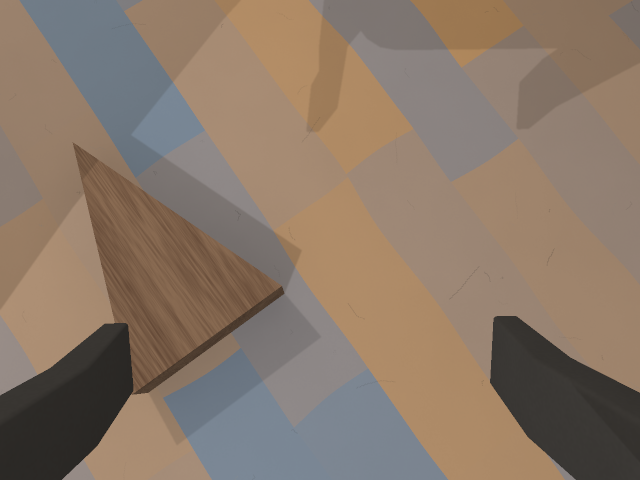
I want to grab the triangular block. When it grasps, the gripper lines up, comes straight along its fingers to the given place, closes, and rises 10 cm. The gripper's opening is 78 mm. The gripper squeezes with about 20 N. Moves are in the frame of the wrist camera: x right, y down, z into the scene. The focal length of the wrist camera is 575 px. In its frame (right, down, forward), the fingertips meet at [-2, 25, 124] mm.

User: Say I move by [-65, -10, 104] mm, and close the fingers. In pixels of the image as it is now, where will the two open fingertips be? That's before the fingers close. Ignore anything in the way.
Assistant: [51, 278] and [249, 274]

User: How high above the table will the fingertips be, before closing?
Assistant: 29 mm

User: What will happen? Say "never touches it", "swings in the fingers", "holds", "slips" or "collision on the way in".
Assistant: never touches it

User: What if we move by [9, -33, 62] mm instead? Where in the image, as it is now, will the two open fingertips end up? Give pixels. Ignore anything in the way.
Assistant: [223, 217] and [463, 214]

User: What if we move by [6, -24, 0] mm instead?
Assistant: [158, 247] and [519, 241]

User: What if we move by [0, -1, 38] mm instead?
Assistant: [175, 328] and [451, 323]

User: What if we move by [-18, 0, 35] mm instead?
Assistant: [107, 331] and [389, 326]
